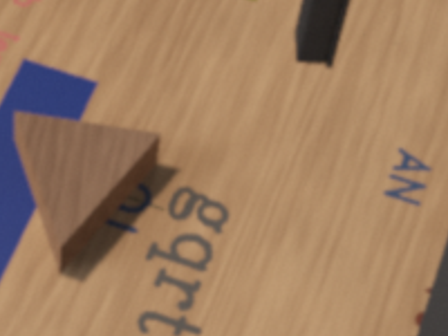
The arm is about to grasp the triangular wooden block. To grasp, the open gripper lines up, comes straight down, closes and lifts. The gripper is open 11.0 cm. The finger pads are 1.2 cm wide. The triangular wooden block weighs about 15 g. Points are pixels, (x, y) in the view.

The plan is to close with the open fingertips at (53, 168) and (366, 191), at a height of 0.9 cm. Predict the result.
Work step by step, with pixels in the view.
Way in: a finger hits the triangular wooden block at (48, 168).
Answer: A finger hits the triangular wooden block on the way in.
